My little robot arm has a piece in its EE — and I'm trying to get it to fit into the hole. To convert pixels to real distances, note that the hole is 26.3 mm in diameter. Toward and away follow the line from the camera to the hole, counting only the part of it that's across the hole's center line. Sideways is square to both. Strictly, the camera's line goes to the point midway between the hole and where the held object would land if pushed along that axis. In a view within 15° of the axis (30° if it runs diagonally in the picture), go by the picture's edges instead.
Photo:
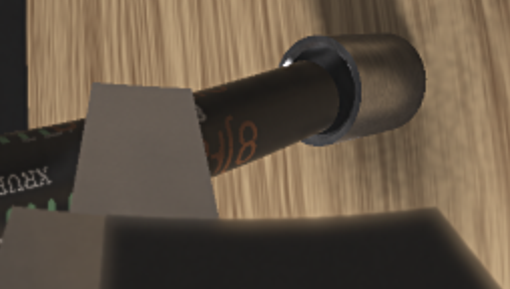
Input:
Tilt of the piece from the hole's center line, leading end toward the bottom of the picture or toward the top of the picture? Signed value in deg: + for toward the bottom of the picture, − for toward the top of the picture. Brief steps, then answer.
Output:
Leading end at (308, 97)
50 mm back along its center line: (165, 146)
If it were straight, that would be at (161, 110)
The difference has a component of 36.1 px toward the bottom of the picture
At about 4.39 px/mm, that's 36.1 / 4.39 = 8.2 mm
Its tail end leans asin(8.2 / 50) = 9° that way, so its leading end points toward the top of the picture
Answer: -9
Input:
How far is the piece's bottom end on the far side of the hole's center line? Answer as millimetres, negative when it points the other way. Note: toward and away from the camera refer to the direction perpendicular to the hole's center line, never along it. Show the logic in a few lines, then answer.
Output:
Leading end at (308, 97), hole at (315, 91)
Gap along the axis ≈ 9.1 mm
Pushed straight in, it lands at (328, 94)
Its miss has a component of 12.8 px nearer to the camera
Scale that way ≈ 2.72 px/mm
Offset = 12.8 / 2.72 = 4.7 mm
Answer: -4.7
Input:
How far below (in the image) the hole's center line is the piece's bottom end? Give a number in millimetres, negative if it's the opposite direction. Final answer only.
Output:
+1.5
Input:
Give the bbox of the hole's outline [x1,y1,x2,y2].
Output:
[282, 46, 351, 135]
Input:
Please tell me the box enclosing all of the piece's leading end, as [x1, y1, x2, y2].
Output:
[279, 60, 339, 133]
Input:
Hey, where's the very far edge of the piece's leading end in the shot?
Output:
(280, 100)
